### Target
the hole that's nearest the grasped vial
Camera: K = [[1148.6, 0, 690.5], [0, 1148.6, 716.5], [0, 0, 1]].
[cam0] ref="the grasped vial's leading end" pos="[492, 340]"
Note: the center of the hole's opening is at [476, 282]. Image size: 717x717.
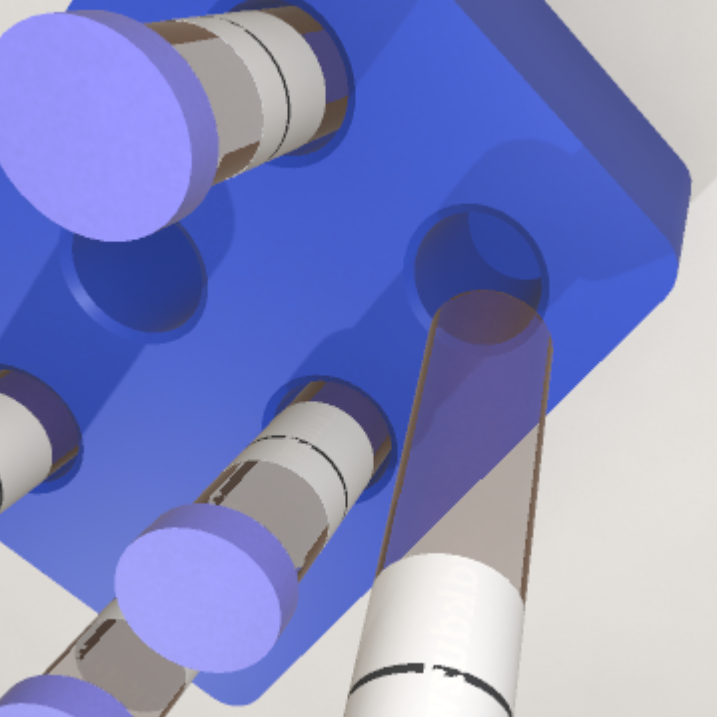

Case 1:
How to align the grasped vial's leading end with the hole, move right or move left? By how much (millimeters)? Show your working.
Tip at [492, 340], hole at [476, 282]
Gap along the axis ≈ 19.0 mm
Pushed straight in, it lands at [515, 302]
Its miss has a component of 37.3 px right
Scale that way ≈ 7.14 px/mm
Offset = 37.3 / 7.14 = 5.2 mm
So: 5.2 mm left
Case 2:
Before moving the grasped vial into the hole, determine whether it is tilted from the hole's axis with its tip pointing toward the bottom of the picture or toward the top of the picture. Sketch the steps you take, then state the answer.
Tip at [492, 340]
50 mm back along its center line: [443, 639]
If it were straight, that would be at [396, 496]
The difference has a component of 157.2 px toward the bottom of the picture
At about 9.62 px/mm, that's 157.2 / 9.62 = 16.3 mm
Its back end leans asin(16.3 / 50) = 19° that way, so its tip points toward the top of the picture
So: Up
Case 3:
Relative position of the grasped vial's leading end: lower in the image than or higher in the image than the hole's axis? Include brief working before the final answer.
Tip at [492, 340], hole at [476, 282]
Gap along the axis ≈ 19.0 mm
Pushed straight in, it lands at [515, 302]
Its miss has a component of 19.6 px toward the bottom of the picture
Scale that way ≈ 7.47 px/mm
Offset = 19.6 / 7.47 = 2.6 mm
So: Lower
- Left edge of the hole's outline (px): [412, 282]
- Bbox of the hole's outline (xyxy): [412, 214, 540, 347]
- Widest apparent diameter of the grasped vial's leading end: 113 px
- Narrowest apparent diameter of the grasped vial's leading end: 92 px
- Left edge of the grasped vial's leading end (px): [437, 341]
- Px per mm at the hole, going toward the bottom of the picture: 7.5
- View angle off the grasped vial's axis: 35 degrees
